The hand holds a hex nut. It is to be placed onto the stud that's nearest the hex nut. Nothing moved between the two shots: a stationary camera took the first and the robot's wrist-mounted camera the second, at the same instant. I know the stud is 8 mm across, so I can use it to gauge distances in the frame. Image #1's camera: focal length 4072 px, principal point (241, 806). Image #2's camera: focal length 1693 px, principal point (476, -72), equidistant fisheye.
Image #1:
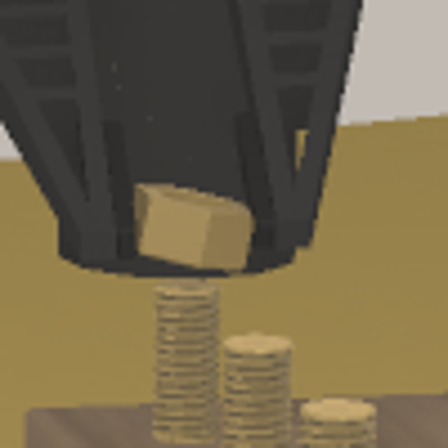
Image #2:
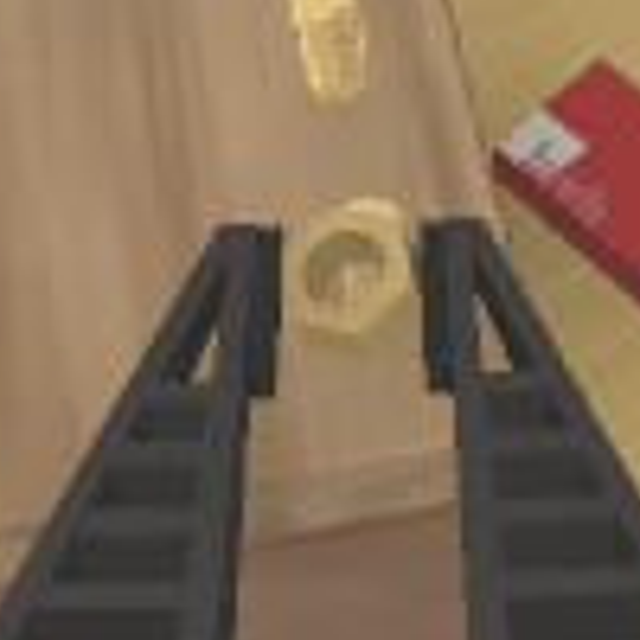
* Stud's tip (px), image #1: (187, 284)
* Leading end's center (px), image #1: (184, 256)
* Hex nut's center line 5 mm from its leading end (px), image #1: (192, 214)
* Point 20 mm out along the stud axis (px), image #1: (190, 110)
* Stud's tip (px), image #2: (367, 227)
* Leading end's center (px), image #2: (364, 298)
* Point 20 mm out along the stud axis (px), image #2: (344, 124)
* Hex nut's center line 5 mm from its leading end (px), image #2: (349, 277)
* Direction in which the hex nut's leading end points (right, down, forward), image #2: [0.24, 0.60, 0.76]
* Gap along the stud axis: 2 mm
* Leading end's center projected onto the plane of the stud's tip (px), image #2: (366, 305)
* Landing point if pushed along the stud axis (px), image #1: (184, 269)
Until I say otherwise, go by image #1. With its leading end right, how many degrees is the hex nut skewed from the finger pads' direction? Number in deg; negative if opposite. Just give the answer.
-14
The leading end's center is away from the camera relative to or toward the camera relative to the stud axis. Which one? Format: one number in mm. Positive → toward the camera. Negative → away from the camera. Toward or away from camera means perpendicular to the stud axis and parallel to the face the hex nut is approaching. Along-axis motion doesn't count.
-9
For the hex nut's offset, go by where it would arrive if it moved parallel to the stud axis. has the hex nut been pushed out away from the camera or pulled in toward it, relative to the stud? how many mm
pushed out away from the camera, 9 mm
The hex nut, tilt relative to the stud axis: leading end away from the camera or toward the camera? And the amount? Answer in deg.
Toward, 1 degree
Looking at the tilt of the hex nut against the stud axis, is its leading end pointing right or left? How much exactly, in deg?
Left, 11 degrees
